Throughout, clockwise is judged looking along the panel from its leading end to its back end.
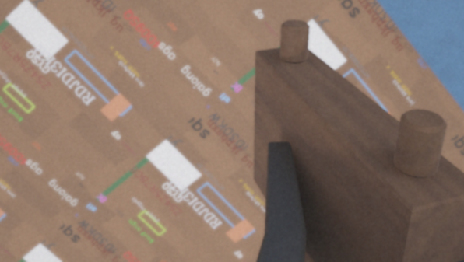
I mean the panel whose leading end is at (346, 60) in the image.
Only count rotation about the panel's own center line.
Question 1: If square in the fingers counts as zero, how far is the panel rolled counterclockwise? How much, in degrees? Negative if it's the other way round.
+19

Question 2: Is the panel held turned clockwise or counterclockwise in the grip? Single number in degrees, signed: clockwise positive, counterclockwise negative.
-19
